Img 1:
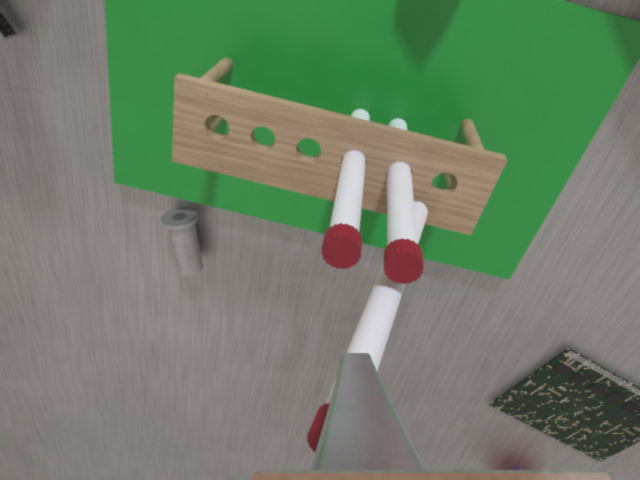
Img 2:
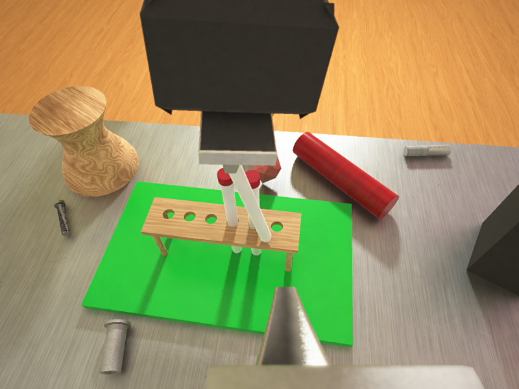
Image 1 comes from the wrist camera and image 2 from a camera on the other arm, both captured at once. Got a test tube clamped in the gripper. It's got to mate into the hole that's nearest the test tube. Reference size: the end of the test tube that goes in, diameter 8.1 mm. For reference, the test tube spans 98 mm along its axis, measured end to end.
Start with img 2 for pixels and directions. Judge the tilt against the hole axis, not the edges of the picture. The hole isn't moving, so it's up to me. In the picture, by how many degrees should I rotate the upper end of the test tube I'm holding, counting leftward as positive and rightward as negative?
-12.6°
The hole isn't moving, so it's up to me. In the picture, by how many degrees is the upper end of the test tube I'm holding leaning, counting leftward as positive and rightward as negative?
12.6°
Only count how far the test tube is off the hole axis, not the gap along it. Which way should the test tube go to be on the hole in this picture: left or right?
right
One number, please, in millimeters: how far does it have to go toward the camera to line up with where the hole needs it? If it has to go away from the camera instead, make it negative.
-10.6 mm
